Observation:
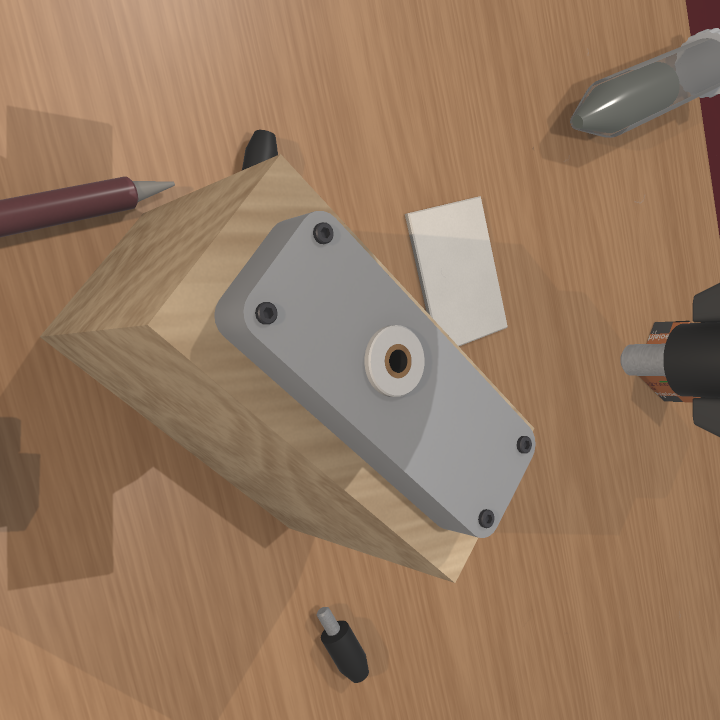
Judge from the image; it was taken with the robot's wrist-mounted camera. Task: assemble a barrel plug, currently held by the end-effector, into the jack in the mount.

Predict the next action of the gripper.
It's lined up and straight, so push it straight in.

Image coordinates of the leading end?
(627,359)

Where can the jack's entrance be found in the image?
(398,361)

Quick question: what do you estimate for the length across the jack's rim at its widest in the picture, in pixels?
24

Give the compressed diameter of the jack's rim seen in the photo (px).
18

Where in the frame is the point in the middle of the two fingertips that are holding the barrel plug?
(708,359)

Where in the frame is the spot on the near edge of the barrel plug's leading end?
(620,360)

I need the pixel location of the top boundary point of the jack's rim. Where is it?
(398,349)

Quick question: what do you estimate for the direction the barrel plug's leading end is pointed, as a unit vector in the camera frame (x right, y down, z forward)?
[-0.59, 0.00, 0.81]

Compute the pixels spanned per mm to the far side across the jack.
3.2

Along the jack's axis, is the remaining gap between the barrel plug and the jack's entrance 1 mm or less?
No

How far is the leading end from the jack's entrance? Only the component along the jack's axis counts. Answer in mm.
64.4 mm

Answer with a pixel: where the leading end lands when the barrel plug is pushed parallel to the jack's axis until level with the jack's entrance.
(398,361)

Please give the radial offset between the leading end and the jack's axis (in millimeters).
0.0
